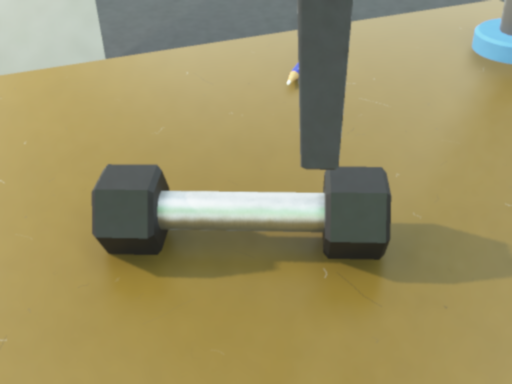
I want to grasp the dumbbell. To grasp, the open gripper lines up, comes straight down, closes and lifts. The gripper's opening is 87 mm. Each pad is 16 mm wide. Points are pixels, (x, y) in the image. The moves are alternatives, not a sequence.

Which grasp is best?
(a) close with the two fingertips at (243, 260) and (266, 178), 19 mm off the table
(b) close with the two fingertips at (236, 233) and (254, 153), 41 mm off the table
(a)

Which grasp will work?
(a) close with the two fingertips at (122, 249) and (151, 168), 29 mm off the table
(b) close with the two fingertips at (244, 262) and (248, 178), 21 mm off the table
(b)
